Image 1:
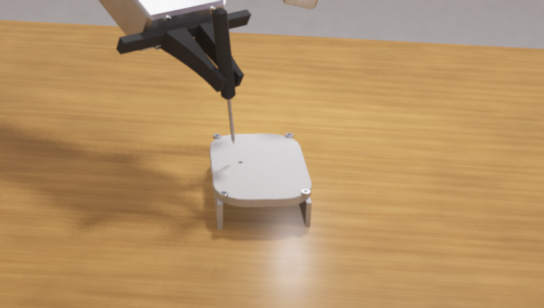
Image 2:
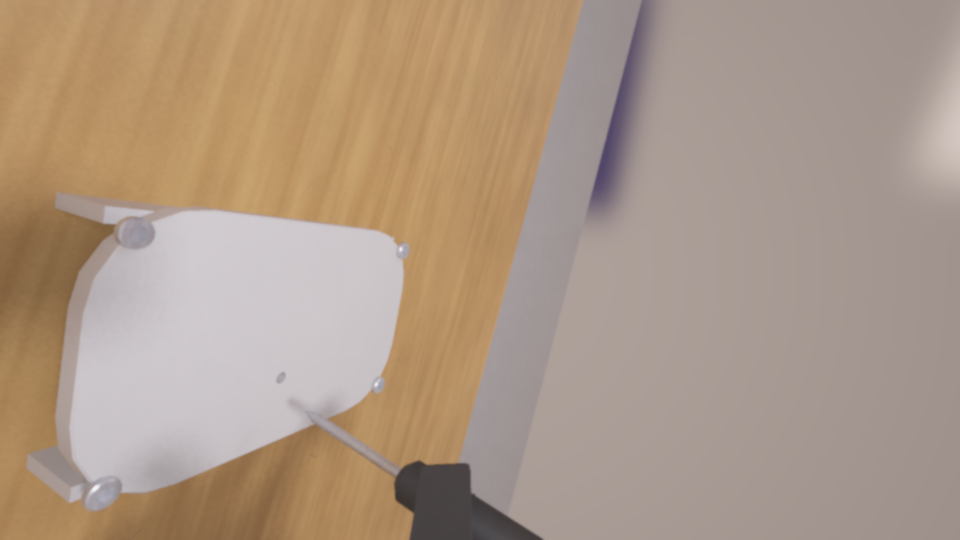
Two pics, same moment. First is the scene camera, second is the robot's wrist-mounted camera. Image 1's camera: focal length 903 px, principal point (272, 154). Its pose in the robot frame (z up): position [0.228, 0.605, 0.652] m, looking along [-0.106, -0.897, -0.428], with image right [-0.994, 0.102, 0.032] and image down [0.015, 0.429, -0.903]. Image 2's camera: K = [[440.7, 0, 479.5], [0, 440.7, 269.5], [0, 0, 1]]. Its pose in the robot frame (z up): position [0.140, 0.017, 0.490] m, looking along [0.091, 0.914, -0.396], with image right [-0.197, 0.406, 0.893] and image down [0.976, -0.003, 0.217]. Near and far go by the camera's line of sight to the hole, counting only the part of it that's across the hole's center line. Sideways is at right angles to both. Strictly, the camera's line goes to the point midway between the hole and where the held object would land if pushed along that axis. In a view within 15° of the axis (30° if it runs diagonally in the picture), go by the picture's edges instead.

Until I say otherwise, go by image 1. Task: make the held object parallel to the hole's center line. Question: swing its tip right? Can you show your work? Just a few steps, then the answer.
Tip at (233, 144)
50 mm back along its center line: (225, 67)
If it were straight, that would be at (234, 68)
The difference has a component of 9.5 px left
At about 1.68 px/mm, that's 9.5 / 1.68 = 5.7 mm
Its back end leans asin(5.7 / 50) = 7° that way, so its tip points right
So: No
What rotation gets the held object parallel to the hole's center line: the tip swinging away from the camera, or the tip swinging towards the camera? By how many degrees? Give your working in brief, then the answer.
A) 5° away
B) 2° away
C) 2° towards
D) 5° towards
Tip at (233, 144)
50 mm back along its center line: (225, 67)
If it were straight, that would be at (234, 68)
The difference has a component of 0.9 px away from the camera
At about 0.58 px/mm, that's 0.9 / 0.58 = 1.6 mm
Its back end leans asin(1.6 / 50) = 2° that way, so its tip points towards the camera
So: B
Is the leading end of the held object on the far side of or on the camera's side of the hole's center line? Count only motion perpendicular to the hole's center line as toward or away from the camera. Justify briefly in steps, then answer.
Image 1: tip at (233, 144), hole at (240, 162)
Image 2: tip at (305, 411), hole at (281, 377)
Let g be the gap along the axis, d the offset away from image 1's camera, and s the offset to the right in image 1
s ≈ -4.3 mm
In image 1 it looks 11.2 mm out along the axis: 0.9 g + 0.44 d = 11.2
In image 2 it looks 8.8 mm out along the axis: 0.75 g - 0.6 d - 0.29 s = 8.8
Solving: g = 11.5 mm, d = 1.8 mm
So: Far side
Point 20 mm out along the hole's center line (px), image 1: (240, 133)
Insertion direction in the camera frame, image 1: [-0.03, 0.90, 0.43]
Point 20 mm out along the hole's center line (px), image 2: (340, 403)
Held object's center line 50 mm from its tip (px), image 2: (478, 527)
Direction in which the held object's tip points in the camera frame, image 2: [-0.85, -0.32, 0.42]
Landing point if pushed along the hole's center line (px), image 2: (271, 395)
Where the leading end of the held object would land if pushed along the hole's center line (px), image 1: (233, 161)
